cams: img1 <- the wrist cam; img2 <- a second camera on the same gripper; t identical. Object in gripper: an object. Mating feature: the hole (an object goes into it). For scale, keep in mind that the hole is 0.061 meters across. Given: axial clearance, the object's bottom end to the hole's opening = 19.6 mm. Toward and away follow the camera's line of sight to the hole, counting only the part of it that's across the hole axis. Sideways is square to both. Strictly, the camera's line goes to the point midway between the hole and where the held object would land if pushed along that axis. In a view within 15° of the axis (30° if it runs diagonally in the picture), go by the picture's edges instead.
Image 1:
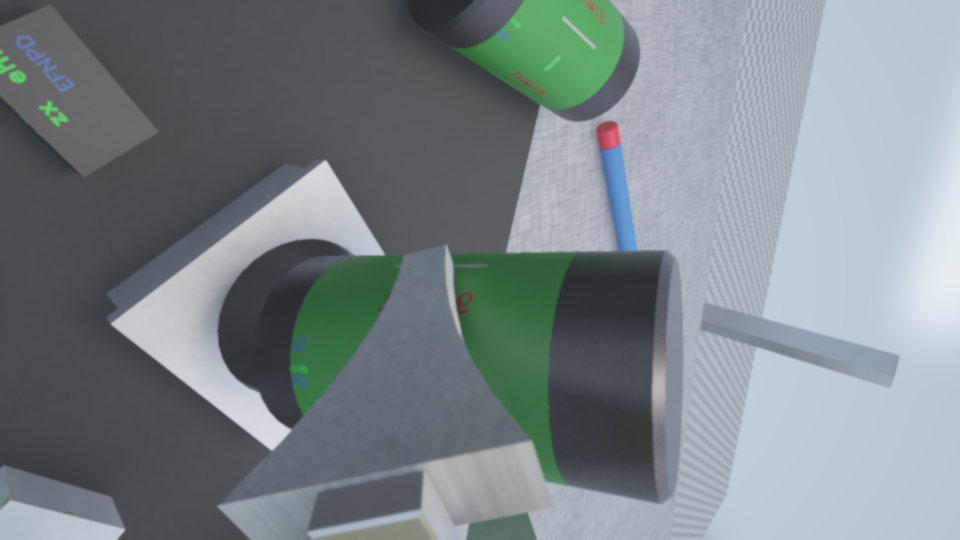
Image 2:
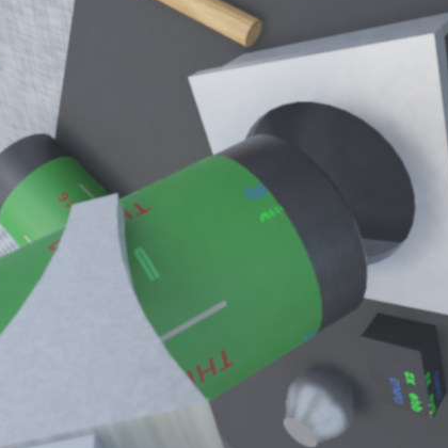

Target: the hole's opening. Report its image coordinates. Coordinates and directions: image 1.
(305, 318)
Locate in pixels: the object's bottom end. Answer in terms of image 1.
(323, 342)
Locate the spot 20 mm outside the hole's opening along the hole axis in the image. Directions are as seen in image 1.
(333, 335)
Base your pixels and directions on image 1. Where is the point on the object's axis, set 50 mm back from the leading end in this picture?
(450, 353)
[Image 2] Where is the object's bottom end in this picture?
(297, 223)
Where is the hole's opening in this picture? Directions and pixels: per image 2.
(317, 189)
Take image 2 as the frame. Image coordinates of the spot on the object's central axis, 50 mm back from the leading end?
(153, 302)
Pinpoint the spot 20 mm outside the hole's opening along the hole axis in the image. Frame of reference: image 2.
(285, 221)
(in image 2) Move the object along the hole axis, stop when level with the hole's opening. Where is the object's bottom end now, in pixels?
(329, 192)
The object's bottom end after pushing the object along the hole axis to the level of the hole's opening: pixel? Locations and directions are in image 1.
(296, 324)
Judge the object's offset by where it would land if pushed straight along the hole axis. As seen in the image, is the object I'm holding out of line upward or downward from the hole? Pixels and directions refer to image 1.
downward
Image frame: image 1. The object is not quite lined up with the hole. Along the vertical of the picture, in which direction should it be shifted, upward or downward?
Upward
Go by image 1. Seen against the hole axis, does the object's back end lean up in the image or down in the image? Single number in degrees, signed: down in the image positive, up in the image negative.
-20
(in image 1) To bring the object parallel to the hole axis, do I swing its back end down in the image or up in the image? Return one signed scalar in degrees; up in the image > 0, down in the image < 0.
-20
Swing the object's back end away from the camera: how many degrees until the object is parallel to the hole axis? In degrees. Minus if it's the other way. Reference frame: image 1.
-6
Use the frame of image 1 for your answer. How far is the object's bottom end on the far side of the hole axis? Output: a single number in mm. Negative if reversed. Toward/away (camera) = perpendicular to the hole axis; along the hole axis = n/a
-1.6
